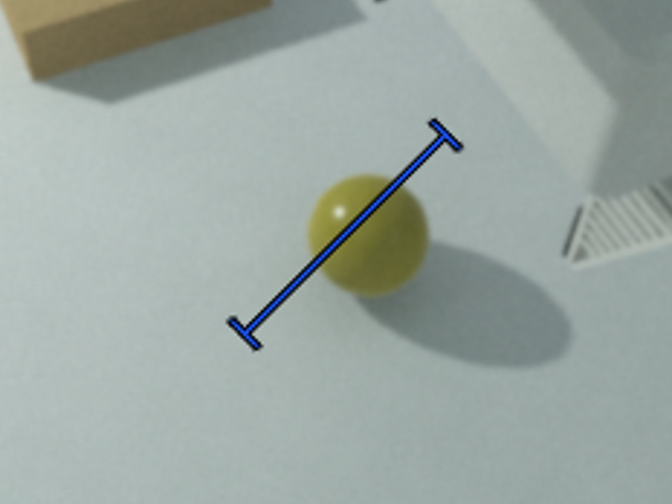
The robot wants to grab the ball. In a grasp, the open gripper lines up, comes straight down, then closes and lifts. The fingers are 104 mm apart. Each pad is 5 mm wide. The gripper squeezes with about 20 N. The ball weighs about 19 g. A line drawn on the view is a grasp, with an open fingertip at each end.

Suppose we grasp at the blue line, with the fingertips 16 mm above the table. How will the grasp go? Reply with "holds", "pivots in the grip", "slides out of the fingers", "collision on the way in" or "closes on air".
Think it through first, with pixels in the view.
Open fingertips: [244, 333] and [445, 135]
Way in: clear.
The fingers overlap it by 23 mm from their tips.
Width at the pads: 37 mm
Once gripped, the pads press on it about 20° from head-on.
Weight: about 19 g
Center of mass: [368, 234], 7 mm horizontally from the middle of where it's gripped
The pads can hold that.
Answer: holds
